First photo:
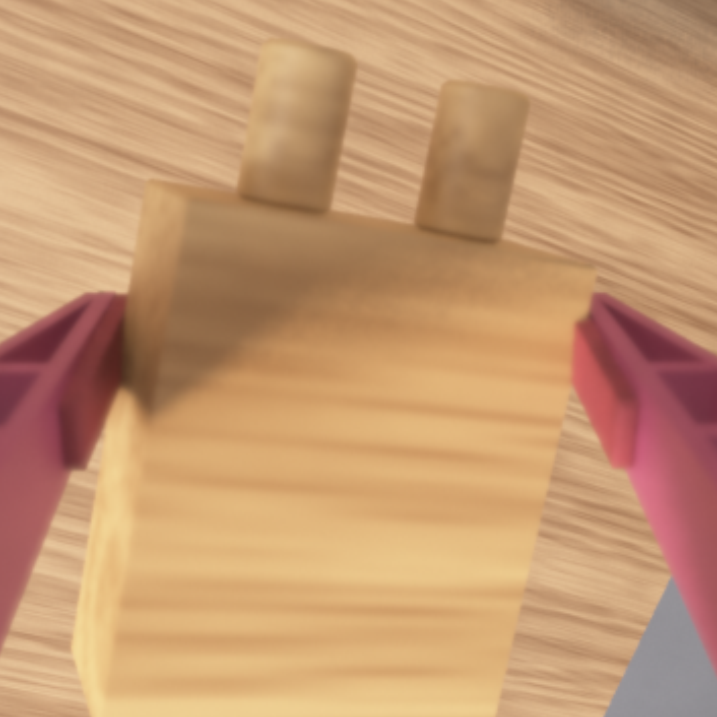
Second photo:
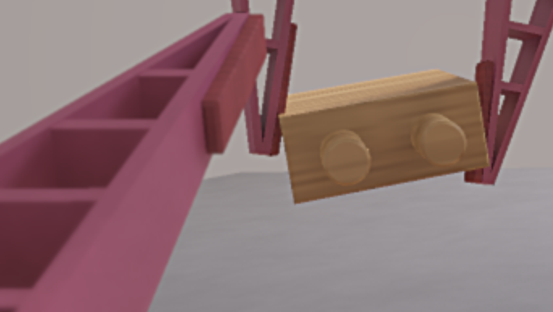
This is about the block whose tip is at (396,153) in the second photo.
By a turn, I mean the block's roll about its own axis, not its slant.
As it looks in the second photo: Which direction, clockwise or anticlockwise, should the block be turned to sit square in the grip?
clockwise
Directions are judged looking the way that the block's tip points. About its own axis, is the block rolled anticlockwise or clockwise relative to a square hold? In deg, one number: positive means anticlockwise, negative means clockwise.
-20
